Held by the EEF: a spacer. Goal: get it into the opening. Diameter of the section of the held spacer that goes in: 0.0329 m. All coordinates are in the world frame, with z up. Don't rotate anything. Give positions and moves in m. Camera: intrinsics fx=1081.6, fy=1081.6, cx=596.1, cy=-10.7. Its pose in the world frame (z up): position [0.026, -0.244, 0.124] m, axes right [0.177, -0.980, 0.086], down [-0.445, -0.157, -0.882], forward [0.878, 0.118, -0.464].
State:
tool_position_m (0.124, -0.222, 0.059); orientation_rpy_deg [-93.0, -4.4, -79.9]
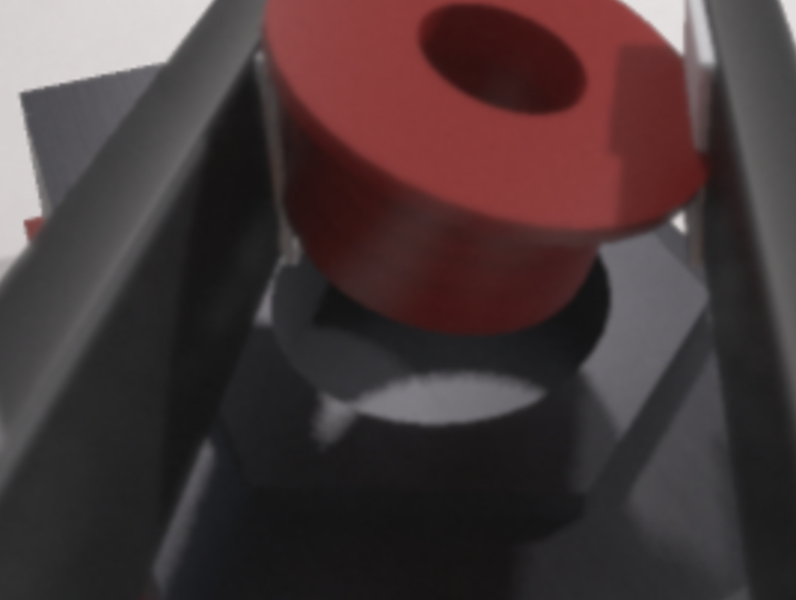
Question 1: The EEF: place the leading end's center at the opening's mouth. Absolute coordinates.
(0.130, -0.221, 0.043)
